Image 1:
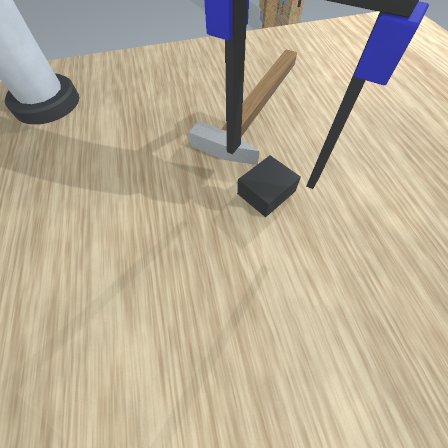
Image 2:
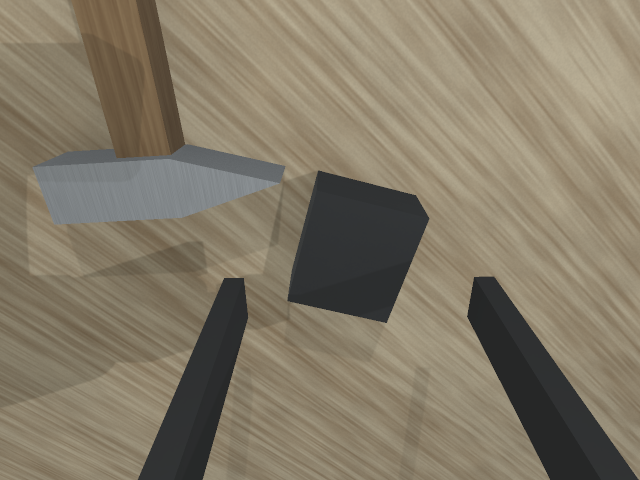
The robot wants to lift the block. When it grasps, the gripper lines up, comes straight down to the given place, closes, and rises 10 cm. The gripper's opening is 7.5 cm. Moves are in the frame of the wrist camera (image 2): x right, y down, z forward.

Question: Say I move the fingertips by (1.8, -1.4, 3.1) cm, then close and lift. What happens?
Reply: A finger hits the block on the way in.

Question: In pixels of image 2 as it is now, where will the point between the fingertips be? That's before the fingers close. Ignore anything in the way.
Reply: (395, 252)

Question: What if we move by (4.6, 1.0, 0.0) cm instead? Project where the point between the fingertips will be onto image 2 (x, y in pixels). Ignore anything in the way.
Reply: (494, 326)

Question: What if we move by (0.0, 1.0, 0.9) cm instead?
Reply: (355, 322)

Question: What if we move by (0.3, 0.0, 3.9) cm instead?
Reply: (356, 284)

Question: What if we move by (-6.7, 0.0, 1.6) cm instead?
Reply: (174, 291)

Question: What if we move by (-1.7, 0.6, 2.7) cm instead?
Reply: (309, 302)

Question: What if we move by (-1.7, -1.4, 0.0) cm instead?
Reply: (305, 254)

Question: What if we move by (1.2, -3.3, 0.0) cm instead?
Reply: (392, 199)

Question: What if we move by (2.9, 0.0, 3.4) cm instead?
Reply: (420, 285)
